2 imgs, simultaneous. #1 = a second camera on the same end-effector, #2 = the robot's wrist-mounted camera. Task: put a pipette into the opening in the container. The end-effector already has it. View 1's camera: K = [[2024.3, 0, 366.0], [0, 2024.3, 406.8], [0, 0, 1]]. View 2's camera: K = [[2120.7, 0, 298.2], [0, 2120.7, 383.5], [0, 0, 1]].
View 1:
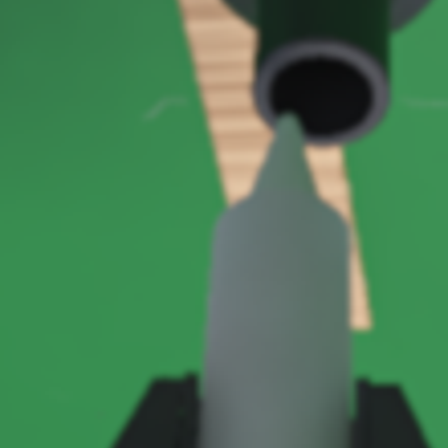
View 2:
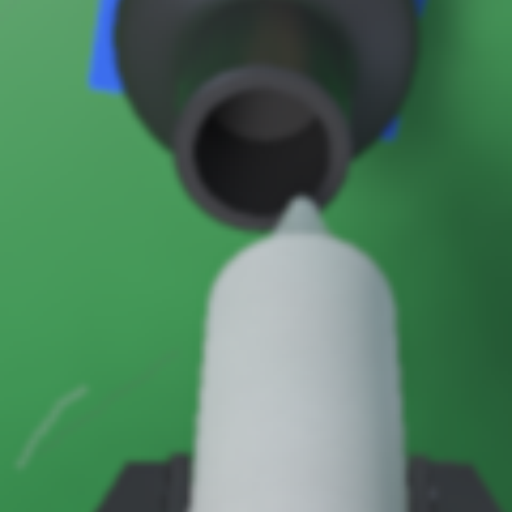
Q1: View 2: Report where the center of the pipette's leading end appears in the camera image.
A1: (302, 209)

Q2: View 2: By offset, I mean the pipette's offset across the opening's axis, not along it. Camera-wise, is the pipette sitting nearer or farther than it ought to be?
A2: farther

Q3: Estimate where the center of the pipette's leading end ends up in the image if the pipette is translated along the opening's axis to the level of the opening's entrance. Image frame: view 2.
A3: (302, 176)

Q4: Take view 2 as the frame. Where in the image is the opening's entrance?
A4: (261, 153)

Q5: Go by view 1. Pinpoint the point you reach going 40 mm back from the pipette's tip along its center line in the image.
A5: (277, 403)

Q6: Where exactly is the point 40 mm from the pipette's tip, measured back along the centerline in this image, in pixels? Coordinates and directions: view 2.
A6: (299, 476)

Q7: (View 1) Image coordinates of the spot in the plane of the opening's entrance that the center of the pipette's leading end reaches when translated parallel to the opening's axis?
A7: (289, 80)

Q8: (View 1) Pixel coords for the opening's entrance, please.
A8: (321, 97)

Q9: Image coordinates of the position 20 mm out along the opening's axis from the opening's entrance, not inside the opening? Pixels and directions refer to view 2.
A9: (258, 255)

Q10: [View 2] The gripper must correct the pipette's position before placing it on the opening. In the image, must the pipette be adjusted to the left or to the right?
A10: To the left

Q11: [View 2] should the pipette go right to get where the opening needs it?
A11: no

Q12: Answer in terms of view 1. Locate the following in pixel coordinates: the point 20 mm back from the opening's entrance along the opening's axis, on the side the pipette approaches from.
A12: (317, 225)

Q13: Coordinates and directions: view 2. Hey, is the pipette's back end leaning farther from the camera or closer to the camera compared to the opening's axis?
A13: Farther

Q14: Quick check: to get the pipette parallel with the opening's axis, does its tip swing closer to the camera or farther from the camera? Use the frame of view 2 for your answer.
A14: Farther

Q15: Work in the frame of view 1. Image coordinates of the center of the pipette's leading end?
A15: (287, 123)

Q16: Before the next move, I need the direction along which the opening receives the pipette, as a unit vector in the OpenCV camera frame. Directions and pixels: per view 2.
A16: [0.00, -0.48, 0.88]

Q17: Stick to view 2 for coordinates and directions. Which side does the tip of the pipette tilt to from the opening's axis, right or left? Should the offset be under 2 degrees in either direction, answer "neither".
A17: neither

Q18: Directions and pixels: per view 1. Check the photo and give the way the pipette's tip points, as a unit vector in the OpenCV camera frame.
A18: [0.00, -0.73, 0.68]

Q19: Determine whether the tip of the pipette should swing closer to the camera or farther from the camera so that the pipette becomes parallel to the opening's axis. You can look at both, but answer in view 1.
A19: Closer

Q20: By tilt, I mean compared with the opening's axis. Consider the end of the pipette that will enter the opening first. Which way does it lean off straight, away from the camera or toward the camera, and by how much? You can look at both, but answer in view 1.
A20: Away from the camera, 2°

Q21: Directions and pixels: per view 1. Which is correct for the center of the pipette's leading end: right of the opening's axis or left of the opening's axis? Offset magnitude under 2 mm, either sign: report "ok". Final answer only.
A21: Left
